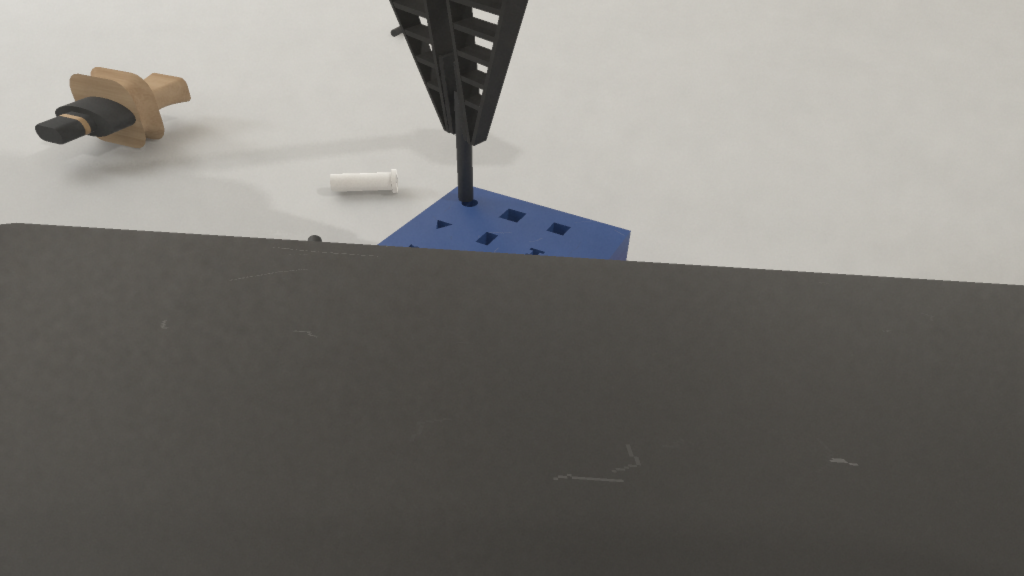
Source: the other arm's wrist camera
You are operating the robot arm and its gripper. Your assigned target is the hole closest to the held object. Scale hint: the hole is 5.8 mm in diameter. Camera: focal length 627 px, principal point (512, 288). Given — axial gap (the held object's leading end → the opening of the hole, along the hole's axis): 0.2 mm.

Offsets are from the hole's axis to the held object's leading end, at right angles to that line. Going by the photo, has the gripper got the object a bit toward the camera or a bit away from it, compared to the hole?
A bit away from the camera, 3 mm.

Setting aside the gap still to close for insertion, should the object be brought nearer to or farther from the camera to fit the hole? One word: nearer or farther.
nearer

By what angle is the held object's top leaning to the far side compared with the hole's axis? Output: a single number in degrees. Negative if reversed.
-1.2

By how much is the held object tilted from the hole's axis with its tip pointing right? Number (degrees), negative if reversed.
0.4

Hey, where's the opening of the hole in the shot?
(469, 202)

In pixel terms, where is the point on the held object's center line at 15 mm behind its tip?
(464, 158)

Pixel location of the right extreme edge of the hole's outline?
(478, 202)

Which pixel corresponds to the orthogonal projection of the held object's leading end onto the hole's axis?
(469, 202)

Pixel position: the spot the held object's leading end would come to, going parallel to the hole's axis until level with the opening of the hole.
(465, 198)

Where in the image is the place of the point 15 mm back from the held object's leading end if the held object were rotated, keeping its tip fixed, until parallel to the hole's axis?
(464, 158)
